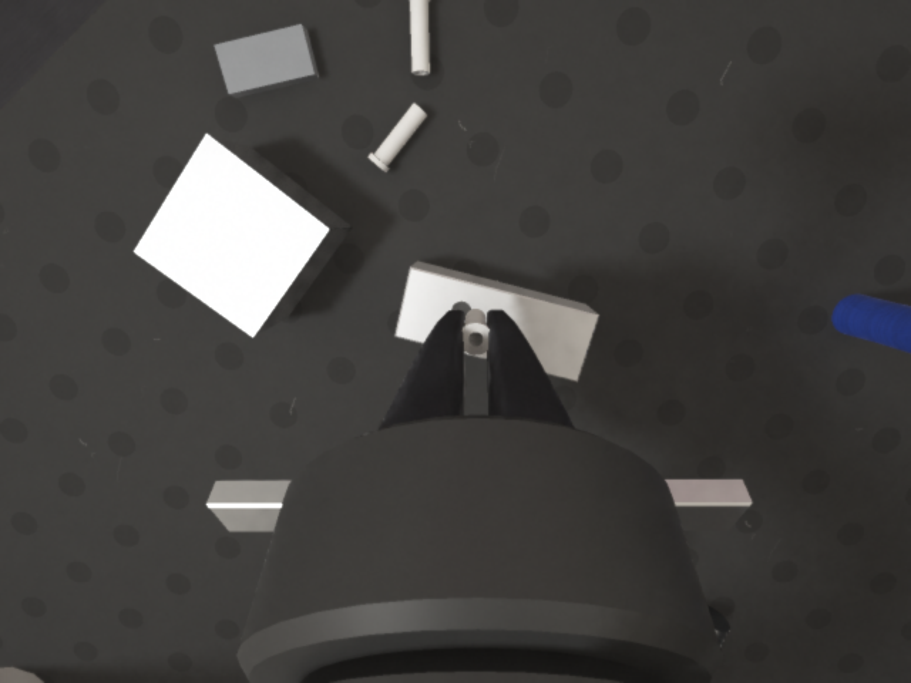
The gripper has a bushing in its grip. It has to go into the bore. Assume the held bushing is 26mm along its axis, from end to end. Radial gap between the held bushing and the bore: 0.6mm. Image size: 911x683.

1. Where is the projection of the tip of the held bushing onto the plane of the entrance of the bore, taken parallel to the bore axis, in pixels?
[475, 303]
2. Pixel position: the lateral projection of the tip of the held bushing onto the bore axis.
[459, 328]
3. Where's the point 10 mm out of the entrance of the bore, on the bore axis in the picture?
[460, 316]
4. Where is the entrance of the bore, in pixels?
[461, 311]
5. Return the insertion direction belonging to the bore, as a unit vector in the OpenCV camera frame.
[0.01, -0.25, 0.97]
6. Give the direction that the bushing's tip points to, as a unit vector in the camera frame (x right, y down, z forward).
[0.01, -0.25, 0.97]
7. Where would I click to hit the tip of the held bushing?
[475, 318]
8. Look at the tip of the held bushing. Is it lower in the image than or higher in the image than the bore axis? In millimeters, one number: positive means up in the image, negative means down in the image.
3.2
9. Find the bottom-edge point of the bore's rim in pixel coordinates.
[461, 321]
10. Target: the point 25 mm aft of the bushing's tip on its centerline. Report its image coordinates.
[475, 338]
